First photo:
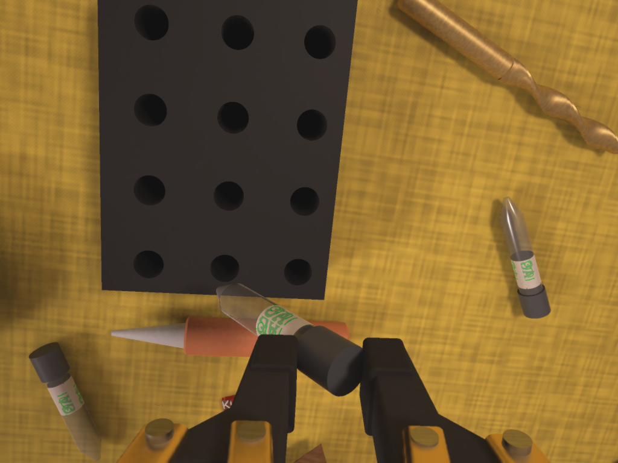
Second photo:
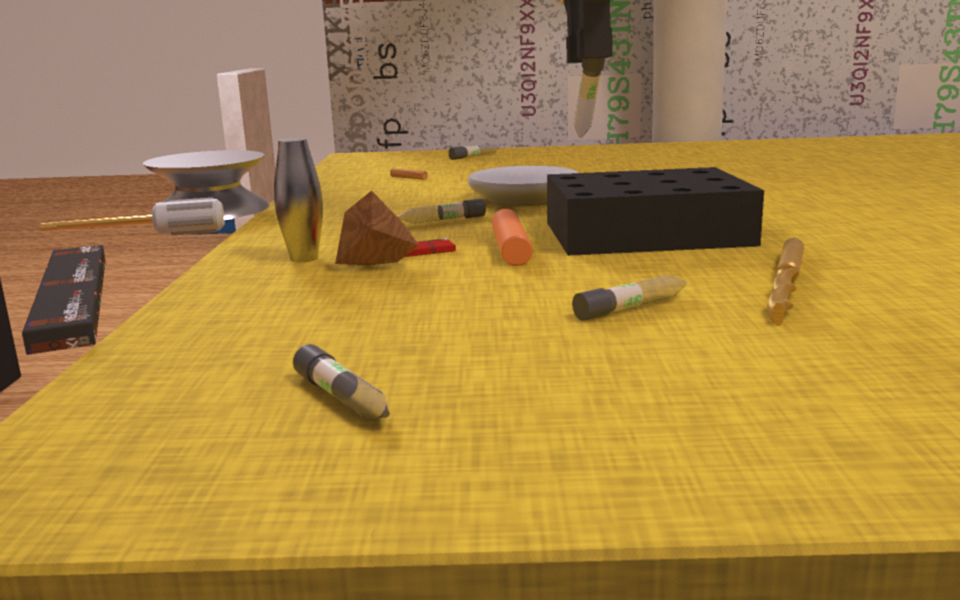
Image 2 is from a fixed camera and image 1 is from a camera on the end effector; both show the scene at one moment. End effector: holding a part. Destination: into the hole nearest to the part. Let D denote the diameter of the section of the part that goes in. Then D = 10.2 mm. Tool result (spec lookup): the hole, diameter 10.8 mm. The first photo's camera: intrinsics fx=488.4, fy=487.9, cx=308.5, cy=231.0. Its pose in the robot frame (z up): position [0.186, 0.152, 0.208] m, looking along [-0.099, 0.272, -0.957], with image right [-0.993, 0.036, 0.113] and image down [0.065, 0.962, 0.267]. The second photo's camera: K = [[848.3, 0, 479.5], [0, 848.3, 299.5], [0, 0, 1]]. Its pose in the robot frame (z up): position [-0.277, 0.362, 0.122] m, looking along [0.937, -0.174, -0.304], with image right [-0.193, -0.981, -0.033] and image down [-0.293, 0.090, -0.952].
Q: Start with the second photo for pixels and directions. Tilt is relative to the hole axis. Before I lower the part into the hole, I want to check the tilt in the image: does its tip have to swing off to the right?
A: Yes
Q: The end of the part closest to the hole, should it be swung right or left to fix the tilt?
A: It should be swung right.
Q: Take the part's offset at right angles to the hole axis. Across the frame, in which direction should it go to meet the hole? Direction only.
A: left
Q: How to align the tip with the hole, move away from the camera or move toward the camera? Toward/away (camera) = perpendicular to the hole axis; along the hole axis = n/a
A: toward
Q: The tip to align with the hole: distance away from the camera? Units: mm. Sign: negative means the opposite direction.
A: -0.8
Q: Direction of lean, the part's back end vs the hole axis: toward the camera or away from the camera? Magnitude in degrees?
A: toward, 31°
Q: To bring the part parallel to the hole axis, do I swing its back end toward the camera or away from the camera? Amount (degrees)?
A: away, 31°
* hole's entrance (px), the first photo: [224, 268]
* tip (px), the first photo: [219, 290]
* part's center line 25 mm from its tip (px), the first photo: [262, 317]
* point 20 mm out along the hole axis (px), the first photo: [221, 288]
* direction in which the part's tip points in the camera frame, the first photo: [-0.62, -0.21, 0.75]
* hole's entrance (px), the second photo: [575, 185]
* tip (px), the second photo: [580, 136]
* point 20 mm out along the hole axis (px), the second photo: [575, 151]
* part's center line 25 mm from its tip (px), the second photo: [586, 101]
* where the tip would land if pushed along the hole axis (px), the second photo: [580, 185]
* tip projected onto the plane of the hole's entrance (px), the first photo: [224, 261]
